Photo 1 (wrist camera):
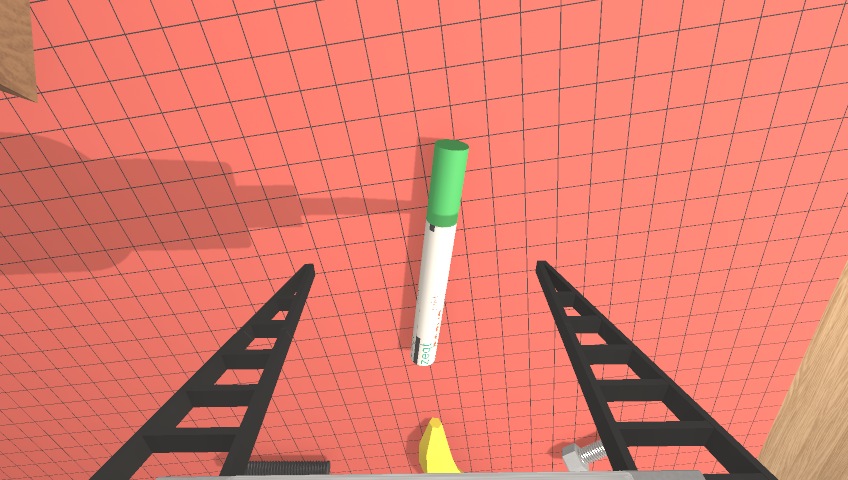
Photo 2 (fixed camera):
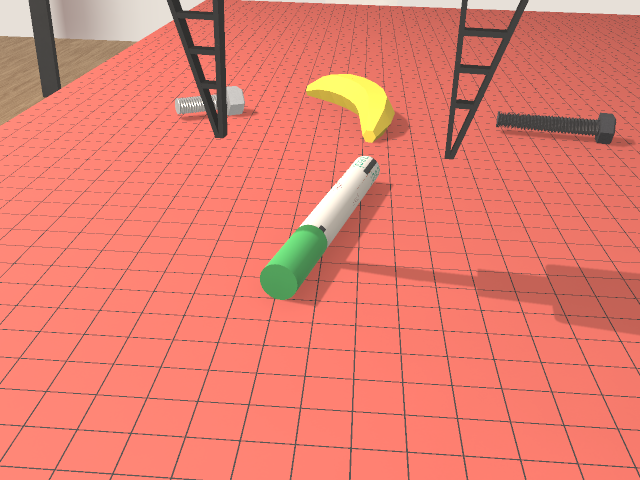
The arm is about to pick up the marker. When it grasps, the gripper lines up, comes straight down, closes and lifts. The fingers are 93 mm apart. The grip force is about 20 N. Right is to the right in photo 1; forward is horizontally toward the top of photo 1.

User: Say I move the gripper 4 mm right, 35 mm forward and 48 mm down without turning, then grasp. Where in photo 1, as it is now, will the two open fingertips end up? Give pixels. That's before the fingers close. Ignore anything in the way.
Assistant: (334, 151) and (530, 148)

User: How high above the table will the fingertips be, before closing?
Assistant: 7 mm

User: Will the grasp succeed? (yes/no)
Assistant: yes

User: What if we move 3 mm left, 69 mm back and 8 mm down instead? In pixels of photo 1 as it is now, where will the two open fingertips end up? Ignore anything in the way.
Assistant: (330, 369) and (508, 366)

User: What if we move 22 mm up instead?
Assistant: (301, 302) and (549, 299)

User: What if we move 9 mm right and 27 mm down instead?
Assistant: (345, 236) and (541, 233)

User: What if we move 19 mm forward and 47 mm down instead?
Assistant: (330, 181) and (518, 179)

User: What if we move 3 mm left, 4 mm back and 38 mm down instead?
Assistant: (325, 231) and (510, 229)

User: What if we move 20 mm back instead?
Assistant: (320, 306) and (529, 304)

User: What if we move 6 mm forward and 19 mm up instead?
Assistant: (300, 285) and (550, 281)
